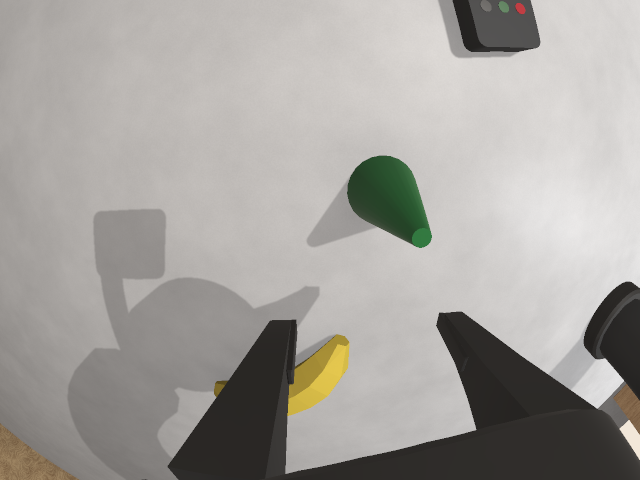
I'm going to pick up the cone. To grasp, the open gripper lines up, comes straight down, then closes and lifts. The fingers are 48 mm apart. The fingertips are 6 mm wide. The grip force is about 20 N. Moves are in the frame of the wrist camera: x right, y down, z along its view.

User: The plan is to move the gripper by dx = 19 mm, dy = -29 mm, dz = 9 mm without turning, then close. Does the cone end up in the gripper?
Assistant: Yes.

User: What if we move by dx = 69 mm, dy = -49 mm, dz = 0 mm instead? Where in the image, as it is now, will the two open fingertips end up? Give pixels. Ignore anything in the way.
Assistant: (490, 181) and (575, 188)

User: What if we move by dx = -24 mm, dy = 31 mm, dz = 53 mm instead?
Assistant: (259, 352) and (351, 351)
